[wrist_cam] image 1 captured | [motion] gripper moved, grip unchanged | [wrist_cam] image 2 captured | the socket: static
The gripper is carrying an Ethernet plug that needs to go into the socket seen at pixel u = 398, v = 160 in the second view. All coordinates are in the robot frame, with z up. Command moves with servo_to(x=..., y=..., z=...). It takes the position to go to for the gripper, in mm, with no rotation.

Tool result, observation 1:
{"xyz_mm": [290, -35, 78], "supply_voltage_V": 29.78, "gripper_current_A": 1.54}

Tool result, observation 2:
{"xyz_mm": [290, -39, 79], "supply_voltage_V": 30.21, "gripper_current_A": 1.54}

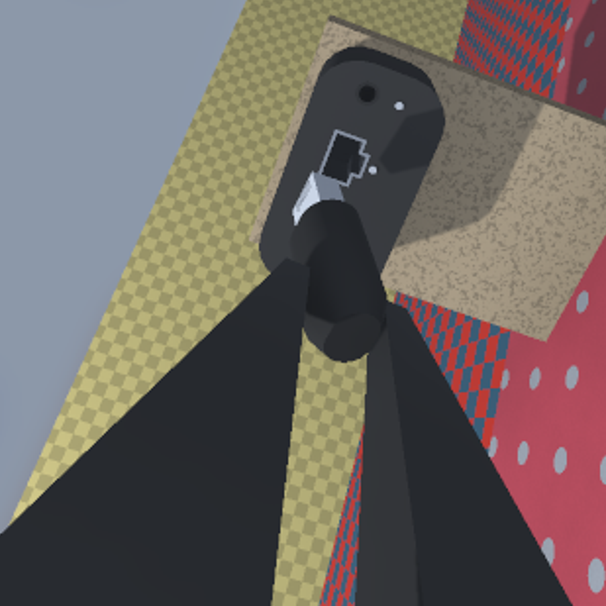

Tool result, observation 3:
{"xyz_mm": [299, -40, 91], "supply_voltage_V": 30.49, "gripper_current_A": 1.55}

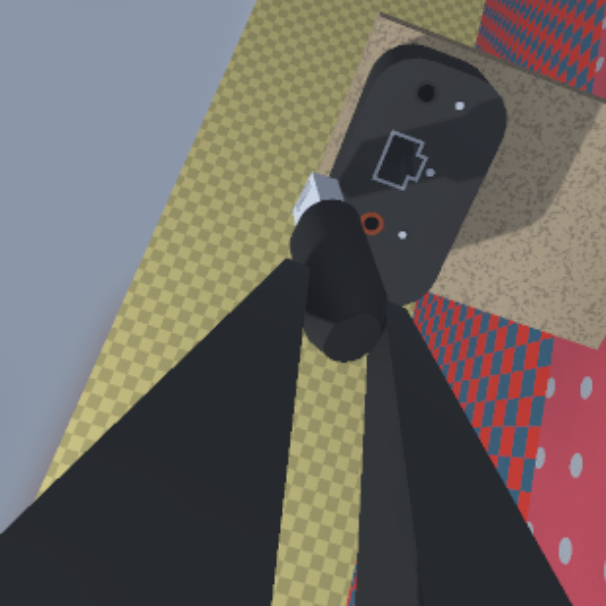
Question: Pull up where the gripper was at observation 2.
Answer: [290, -39, 79]
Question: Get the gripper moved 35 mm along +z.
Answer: servo_to(x=299, y=-40, z=126)
